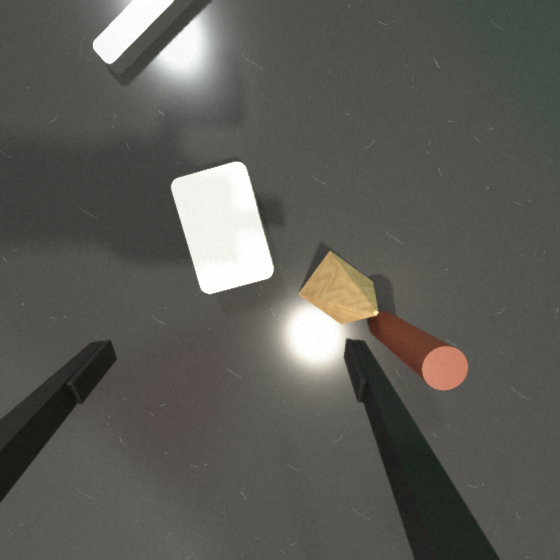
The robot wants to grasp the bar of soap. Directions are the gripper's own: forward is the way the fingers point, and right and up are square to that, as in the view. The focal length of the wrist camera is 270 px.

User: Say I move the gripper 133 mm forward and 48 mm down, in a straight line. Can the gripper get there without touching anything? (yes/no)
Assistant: no

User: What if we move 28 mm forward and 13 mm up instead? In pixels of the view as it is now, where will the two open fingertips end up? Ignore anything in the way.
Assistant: (143, 278) and (332, 277)

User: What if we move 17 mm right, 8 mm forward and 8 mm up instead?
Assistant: (169, 314) and (390, 313)

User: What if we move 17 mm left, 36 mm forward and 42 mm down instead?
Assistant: (141, 366) and (289, 365)
